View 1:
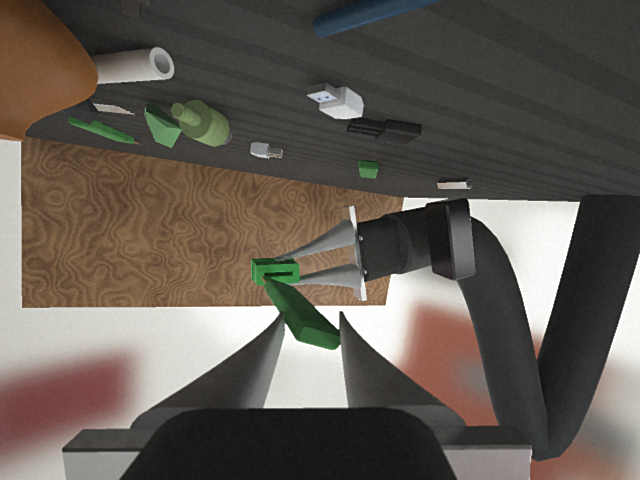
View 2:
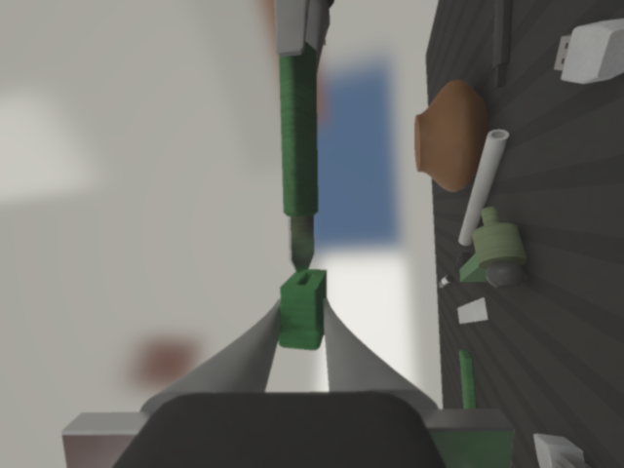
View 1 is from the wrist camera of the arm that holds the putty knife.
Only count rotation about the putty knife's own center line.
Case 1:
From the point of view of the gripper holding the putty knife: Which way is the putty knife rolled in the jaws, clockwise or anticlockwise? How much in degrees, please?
24.7° clockwise
